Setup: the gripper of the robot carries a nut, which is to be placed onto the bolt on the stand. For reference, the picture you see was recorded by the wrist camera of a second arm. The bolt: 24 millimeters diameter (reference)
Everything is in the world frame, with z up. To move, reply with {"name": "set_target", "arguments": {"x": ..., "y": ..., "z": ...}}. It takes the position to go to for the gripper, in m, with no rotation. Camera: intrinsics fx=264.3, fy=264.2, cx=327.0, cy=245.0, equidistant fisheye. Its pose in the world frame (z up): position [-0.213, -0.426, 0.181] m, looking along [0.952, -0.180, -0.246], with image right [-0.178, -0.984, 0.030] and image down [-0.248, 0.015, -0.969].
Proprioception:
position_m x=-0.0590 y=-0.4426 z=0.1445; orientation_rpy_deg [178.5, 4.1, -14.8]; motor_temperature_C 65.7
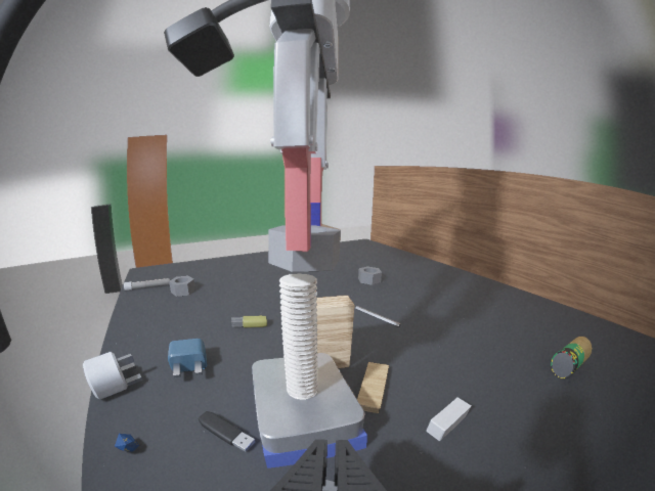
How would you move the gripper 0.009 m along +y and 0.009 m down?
{"name": "set_target", "arguments": {"x": -0.0590, "y": -0.4336, "z": 0.1355}}
